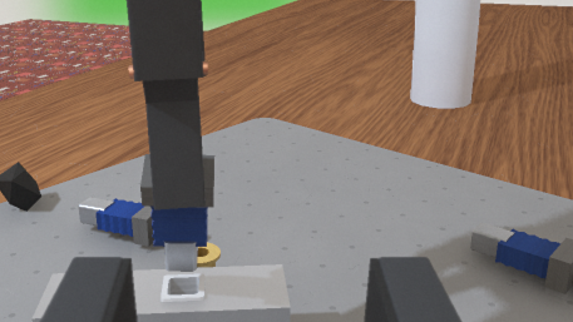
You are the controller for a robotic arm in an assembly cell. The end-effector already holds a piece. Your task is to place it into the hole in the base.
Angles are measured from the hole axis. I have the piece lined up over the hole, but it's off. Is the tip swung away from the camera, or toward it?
Away from the camera.
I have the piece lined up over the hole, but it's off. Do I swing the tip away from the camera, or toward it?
Toward the camera.
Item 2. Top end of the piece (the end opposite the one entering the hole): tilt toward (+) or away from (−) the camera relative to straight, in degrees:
22°
